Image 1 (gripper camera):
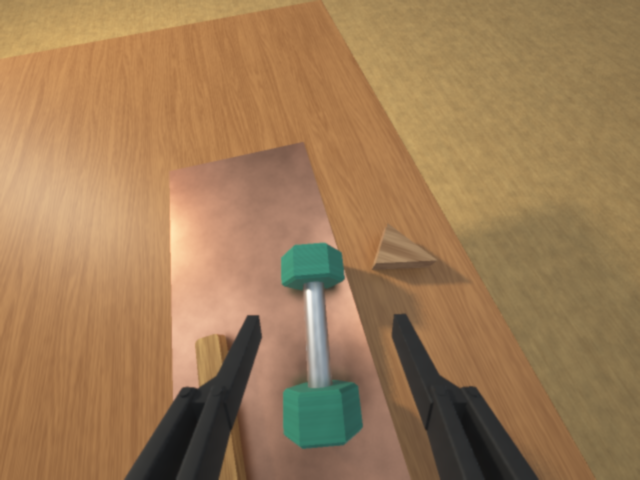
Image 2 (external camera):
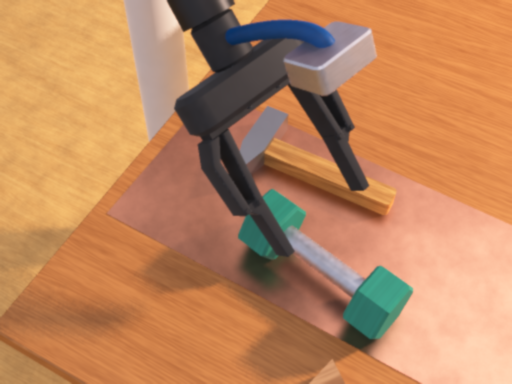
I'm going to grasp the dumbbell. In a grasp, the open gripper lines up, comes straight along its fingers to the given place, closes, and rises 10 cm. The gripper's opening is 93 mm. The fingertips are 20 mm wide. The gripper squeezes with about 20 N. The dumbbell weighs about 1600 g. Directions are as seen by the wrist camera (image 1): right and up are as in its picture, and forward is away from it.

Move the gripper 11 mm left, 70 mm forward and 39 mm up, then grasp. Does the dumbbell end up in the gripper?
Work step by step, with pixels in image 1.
Open fingertips: (267, 262) and (360, 261)
Their height above the table: 74 mm
Way in: clear.
Between the pads: nothing. They close 5 mm short of it.
Answer: No
